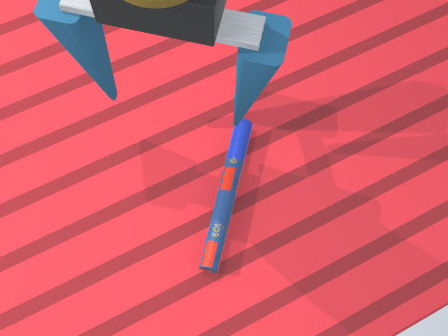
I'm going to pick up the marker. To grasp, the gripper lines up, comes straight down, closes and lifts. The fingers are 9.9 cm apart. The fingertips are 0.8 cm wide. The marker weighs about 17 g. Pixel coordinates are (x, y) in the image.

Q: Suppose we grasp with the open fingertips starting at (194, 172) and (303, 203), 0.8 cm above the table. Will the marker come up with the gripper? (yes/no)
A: yes
